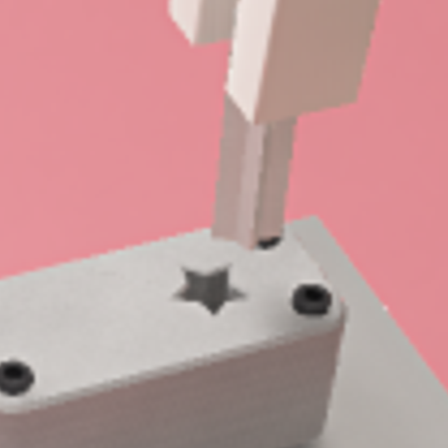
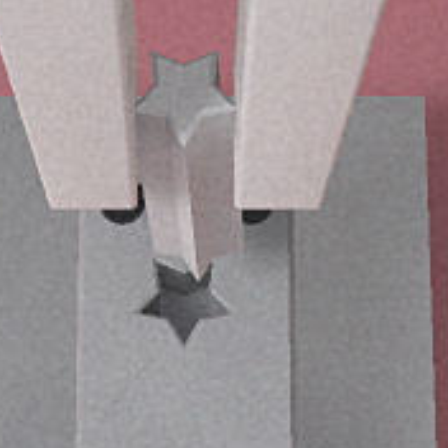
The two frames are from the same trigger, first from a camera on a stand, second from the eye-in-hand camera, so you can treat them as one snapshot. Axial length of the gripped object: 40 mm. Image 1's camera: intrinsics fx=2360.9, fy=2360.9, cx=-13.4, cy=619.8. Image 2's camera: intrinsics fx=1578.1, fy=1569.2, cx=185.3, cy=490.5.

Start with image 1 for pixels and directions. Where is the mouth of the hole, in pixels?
(210, 288)
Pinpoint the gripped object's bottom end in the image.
(244, 232)
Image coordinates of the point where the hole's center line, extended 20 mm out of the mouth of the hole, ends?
(225, 183)
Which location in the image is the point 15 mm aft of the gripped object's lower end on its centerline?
(253, 148)
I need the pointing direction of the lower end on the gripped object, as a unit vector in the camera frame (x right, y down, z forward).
[-0.01, 0.67, 0.74]
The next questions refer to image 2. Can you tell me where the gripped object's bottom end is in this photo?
(198, 239)
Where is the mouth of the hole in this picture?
(184, 297)
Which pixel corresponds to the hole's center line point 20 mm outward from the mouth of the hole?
(184, 239)
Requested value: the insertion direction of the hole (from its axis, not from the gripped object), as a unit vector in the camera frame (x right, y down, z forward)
[0.00, 0.20, 0.98]
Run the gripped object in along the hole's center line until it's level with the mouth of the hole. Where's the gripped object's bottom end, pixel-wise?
(198, 271)
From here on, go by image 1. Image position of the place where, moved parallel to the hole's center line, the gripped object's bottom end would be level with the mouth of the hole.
(235, 290)
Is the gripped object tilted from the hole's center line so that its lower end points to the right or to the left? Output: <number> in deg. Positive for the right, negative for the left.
+1
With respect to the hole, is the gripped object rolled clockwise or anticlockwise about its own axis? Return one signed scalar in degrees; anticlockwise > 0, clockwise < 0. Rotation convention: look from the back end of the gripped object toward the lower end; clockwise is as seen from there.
0
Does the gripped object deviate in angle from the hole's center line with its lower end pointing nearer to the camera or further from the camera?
nearer
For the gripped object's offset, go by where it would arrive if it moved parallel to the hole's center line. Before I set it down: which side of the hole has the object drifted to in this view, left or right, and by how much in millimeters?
Right, 3.7 millimeters
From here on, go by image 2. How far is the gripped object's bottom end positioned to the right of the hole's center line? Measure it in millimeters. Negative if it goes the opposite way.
+1.7
